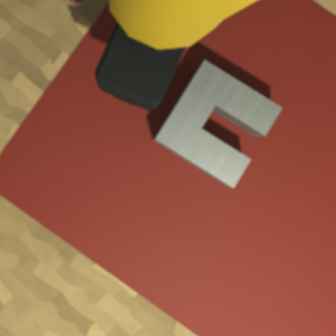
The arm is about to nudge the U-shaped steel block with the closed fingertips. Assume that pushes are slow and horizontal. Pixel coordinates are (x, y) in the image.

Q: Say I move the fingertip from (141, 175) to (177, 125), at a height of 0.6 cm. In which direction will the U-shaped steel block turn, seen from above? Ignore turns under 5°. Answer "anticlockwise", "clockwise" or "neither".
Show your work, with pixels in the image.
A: In the image, it goes mostly up.
The center of mass is at (212, 122).
The push's line passes left of the center of mass.
Pushing up, left of the center of mass, turns it clockwise.
Answer: clockwise
